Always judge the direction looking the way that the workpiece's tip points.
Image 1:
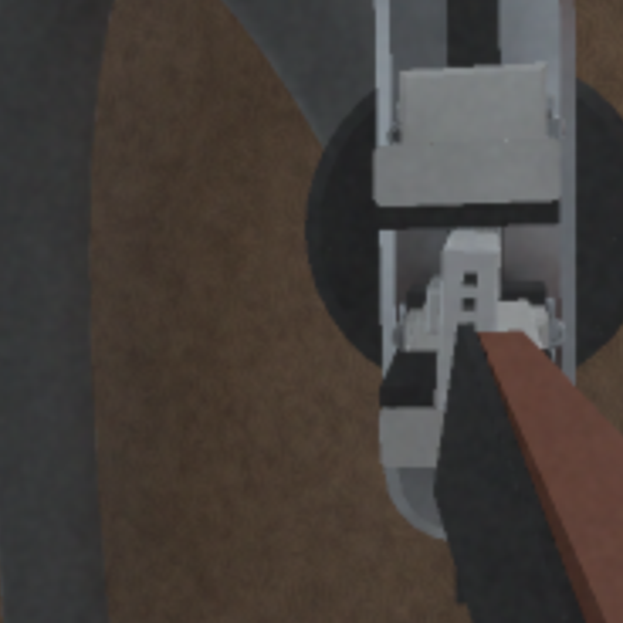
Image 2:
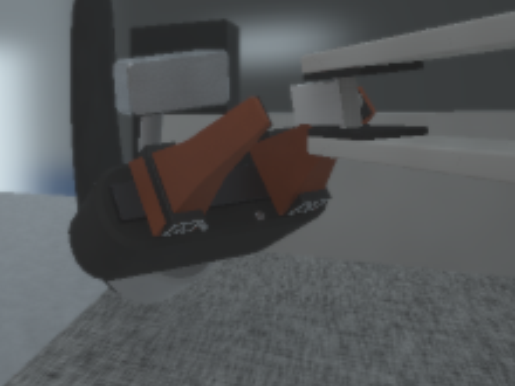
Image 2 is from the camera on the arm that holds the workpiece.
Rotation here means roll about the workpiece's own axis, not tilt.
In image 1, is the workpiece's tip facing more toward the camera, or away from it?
Toward

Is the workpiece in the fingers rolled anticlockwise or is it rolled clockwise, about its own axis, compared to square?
Anticlockwise

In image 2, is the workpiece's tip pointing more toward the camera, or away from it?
Away

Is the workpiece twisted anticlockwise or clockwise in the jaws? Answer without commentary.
Anticlockwise
